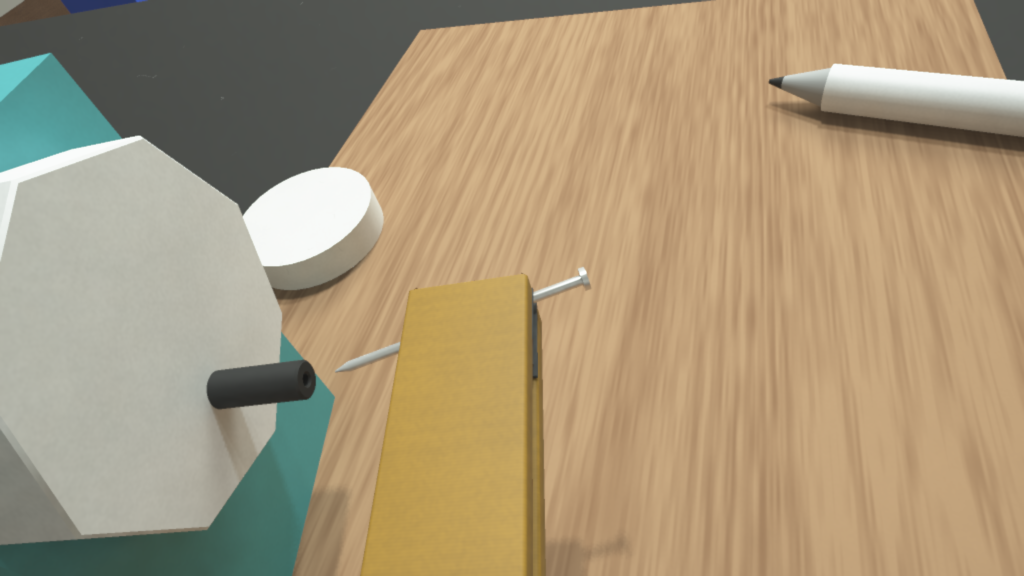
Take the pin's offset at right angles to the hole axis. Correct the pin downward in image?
Yes
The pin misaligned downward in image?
No
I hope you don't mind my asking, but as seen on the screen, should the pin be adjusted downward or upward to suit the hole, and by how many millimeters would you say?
Downward, 0.8 mm
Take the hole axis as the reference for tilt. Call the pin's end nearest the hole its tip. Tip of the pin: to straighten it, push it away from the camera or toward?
Away
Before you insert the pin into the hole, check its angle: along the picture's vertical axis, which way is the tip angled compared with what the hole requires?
Down
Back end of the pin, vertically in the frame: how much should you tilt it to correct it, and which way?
13°, down
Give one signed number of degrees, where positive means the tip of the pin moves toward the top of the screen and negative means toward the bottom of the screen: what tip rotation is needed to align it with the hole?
13
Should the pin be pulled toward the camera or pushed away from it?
pulled
